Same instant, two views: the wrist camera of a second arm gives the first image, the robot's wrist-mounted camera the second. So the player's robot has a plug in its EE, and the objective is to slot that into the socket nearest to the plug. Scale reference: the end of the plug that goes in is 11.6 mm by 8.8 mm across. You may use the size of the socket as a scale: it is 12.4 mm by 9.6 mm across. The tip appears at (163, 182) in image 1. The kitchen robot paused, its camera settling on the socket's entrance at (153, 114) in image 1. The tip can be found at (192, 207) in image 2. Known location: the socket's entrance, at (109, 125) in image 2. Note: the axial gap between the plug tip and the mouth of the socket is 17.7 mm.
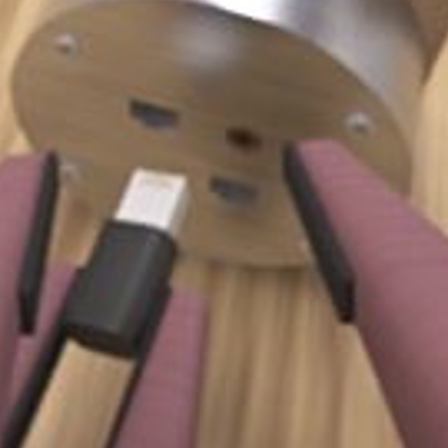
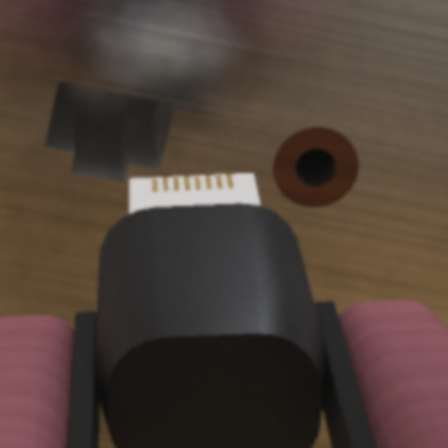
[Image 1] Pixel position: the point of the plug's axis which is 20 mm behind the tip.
(133, 257)

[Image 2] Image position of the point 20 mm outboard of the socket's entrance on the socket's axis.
(114, 198)

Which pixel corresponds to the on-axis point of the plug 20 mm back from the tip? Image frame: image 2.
(202, 295)

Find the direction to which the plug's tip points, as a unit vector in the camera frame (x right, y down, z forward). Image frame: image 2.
[0.01, -0.29, 0.96]

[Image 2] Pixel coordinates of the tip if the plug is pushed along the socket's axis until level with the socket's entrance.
(181, 142)

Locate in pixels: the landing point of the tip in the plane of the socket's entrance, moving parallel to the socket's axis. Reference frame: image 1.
(184, 123)

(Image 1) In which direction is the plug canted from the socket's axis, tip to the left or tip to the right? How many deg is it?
2° right

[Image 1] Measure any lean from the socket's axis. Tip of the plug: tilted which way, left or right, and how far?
2° to the right

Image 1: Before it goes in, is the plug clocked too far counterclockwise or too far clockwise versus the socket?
counterclockwise

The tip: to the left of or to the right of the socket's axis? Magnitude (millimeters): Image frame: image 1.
7.7 mm right

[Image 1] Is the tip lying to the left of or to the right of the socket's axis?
Right
